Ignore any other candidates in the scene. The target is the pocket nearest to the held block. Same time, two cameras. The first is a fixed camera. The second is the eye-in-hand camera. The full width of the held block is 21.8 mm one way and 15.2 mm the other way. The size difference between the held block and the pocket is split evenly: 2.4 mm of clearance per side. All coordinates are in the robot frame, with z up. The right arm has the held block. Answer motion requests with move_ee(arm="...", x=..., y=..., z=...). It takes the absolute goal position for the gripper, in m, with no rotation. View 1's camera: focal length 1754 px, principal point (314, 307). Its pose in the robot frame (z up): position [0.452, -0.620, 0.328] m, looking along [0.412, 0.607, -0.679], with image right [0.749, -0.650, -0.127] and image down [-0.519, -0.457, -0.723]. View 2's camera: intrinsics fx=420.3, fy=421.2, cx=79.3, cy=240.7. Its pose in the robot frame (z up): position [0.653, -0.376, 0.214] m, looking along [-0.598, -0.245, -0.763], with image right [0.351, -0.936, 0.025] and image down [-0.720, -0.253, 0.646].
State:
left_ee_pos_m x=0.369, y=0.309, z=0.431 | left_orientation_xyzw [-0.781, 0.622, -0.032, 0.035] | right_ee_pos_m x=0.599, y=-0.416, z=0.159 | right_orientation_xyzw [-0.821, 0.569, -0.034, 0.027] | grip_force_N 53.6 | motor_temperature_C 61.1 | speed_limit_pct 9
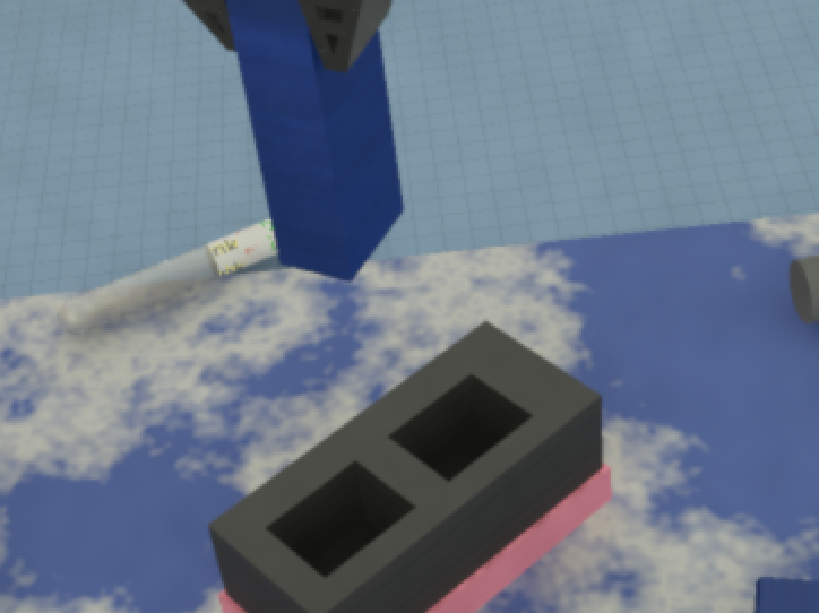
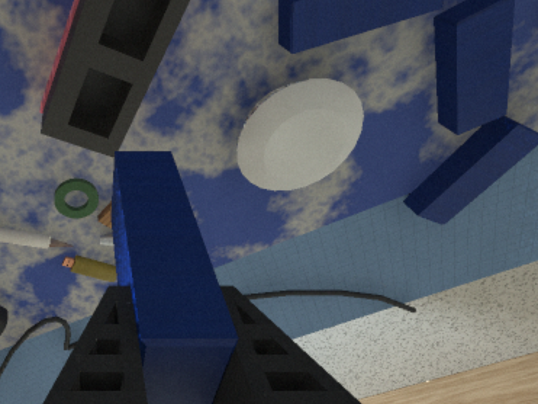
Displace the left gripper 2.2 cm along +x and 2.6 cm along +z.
move_ee(arm="left", x=0.391, y=0.309, z=0.457)
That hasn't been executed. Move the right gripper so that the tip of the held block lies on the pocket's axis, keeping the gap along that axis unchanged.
move_ee(arm="right", x=0.589, y=-0.413, z=0.159)
